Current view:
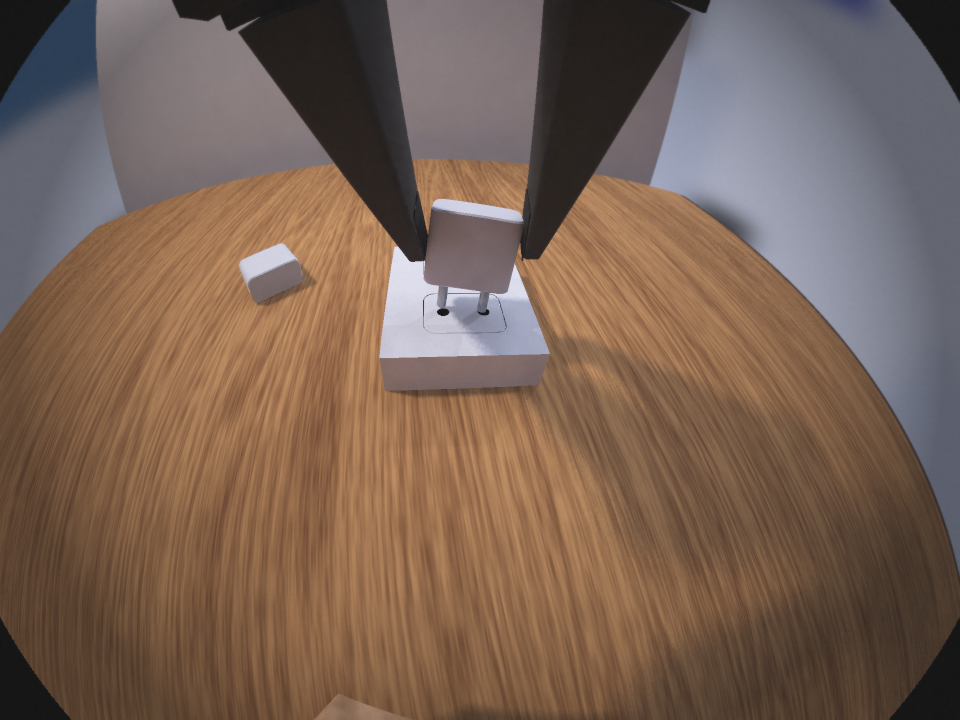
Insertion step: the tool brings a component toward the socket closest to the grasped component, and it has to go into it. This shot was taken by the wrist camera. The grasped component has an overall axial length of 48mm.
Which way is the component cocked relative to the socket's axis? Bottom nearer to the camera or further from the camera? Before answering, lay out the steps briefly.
Bottom at [461, 308]
30 mm back along its center line: [471, 249]
If it were straight, that would be at [465, 251]
The difference has a component of 3.5 px further from the camera
At about 1.1 px/mm, that's 3.5 / 1.1 = 3.2 mm
Its rear end leans asin(3.2 / 30) = 6° that way, so its bottom points nearer to the camera
Answer: Nearer

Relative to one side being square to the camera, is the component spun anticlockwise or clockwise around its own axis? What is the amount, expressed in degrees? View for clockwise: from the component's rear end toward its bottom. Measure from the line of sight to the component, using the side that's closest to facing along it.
Anticlockwise, 4°

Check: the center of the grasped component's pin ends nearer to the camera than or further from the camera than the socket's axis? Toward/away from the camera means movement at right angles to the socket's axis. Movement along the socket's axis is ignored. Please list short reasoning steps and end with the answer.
Bottom at [461, 308], socket at [463, 311]
Gap along the axis ≈ 1.1 mm
Pushed straight in, it lands at [461, 310]
Its miss has a component of 1.6 px further from the camera
Scale that way ≈ 1.32 px/mm
Offset = 1.6 / 1.32 = 1.2 mm
Answer: Further

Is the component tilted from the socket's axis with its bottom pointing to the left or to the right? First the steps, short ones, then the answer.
Bottom at [461, 308]
30 mm back along its center line: [471, 249]
If it were straight, that would be at [465, 251]
The difference has a component of 5.3 px to the right
At about 2.39 px/mm, that's 5.3 / 2.39 = 2.2 mm
Its rear end leans asin(2.2 / 30) = 4° that way, so its bottom points to the left
Answer: Left

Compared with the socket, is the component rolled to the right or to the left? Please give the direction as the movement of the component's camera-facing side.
Left

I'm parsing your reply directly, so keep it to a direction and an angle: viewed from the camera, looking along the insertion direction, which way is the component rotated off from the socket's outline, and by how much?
clockwise 7°

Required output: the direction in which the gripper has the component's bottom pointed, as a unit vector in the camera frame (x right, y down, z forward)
[-0.17, 0.75, 0.64]

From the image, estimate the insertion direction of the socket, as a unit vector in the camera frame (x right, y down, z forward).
[-0.10, 0.69, 0.72]

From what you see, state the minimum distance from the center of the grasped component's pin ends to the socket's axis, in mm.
1.7 mm

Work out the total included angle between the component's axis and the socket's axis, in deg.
7°
